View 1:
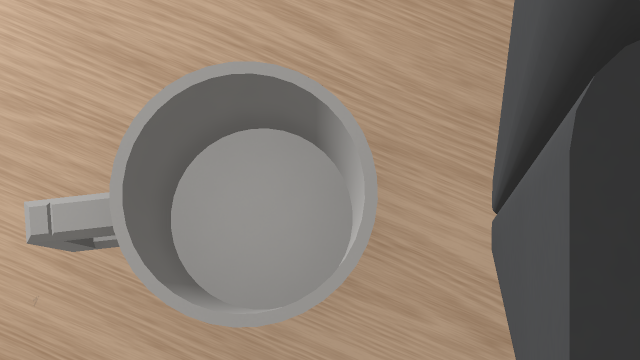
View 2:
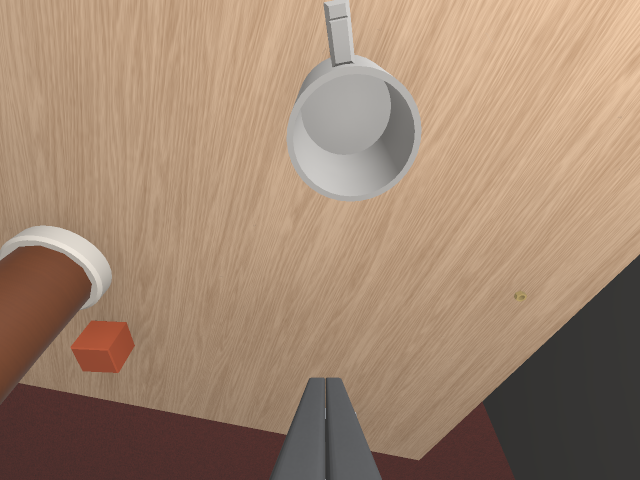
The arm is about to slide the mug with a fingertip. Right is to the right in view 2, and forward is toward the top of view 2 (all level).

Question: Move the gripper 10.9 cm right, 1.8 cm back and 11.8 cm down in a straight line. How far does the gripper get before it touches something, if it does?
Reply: All the way
